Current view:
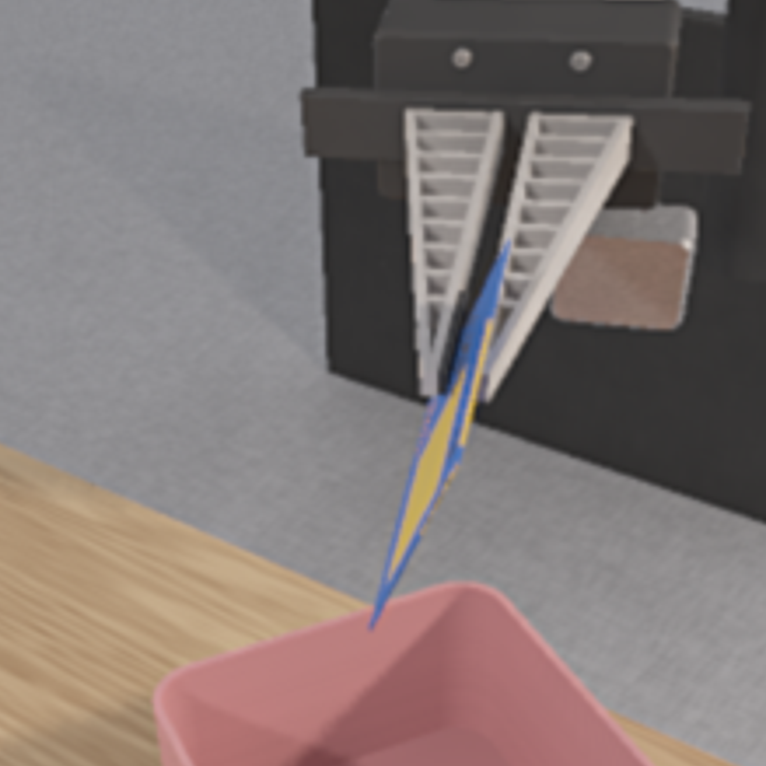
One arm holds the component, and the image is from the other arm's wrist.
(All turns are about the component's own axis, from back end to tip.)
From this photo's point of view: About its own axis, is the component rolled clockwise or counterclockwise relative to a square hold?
Clockwise
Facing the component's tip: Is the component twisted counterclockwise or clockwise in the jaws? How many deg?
Clockwise, 21 degrees
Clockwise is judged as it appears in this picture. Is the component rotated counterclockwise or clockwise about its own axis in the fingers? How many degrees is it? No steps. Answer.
Clockwise, 21 degrees
